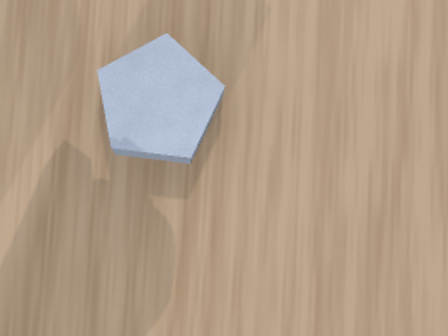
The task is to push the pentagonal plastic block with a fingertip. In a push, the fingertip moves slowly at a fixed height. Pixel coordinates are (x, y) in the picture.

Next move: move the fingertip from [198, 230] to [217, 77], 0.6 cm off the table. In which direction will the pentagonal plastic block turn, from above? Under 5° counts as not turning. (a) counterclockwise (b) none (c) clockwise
a
